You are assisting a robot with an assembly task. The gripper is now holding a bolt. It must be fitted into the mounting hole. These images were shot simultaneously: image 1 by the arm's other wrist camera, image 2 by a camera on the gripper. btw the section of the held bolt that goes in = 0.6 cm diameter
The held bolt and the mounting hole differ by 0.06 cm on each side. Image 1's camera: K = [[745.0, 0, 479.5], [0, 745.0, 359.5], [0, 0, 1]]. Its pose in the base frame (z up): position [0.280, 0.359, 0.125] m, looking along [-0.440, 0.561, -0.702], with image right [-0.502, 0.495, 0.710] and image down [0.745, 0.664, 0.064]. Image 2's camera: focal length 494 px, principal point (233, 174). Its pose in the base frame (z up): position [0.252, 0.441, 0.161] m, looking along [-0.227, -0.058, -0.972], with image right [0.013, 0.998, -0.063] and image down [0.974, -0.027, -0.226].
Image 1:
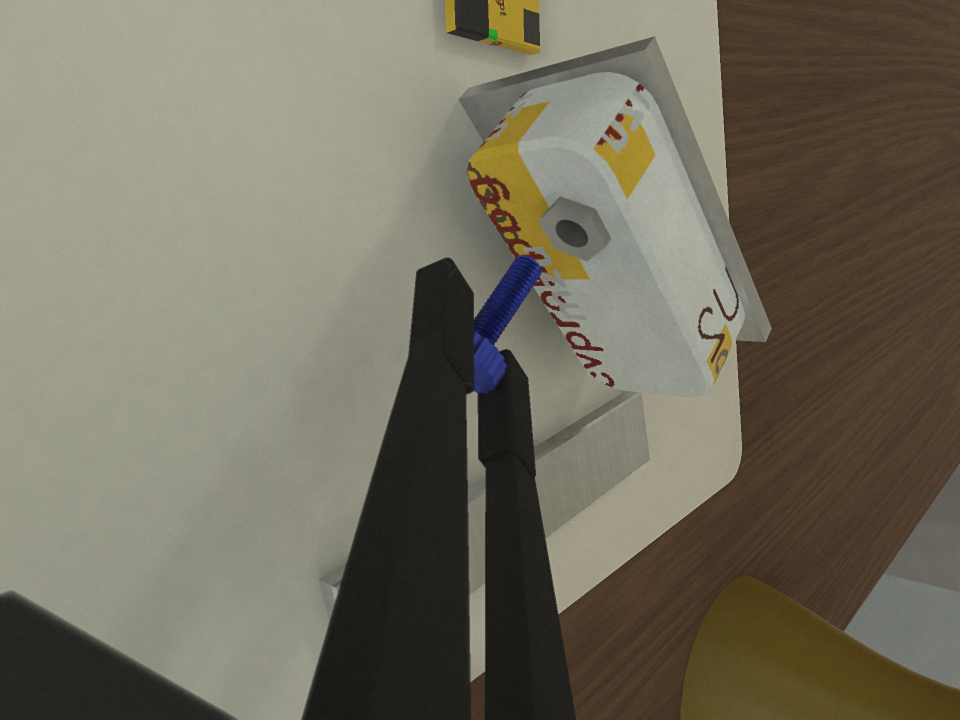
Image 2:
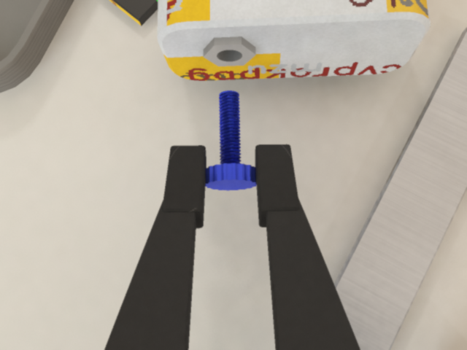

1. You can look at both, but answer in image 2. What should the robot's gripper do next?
Shift the bolt 4.8 mm towards the camera. Then push it straight in.

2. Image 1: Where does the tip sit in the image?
(529, 265)

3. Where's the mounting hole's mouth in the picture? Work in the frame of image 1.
(571, 233)

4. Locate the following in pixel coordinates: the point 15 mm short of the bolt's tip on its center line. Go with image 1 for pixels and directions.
(491, 321)

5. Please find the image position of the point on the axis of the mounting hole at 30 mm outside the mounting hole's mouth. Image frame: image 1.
(496, 346)

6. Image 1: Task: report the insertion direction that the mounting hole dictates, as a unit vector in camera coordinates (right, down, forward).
[0.50, -0.75, 0.44]

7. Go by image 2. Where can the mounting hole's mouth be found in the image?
(229, 55)

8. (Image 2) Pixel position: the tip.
(229, 94)

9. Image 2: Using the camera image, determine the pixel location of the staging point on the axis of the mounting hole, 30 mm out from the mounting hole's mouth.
(230, 159)

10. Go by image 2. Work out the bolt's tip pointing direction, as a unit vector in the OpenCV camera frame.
[-0.02, -0.97, 0.23]

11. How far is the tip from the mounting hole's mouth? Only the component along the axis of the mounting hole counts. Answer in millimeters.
9.4 mm

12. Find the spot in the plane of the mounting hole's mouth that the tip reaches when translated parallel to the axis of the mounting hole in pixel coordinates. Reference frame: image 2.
(228, 63)

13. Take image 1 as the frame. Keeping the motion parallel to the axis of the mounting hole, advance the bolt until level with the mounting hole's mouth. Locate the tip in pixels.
(551, 232)

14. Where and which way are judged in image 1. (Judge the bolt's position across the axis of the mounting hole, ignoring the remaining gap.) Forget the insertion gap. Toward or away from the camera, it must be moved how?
Toward the camera

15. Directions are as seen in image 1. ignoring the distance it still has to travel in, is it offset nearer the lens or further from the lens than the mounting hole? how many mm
further from the lens, 3.4 mm
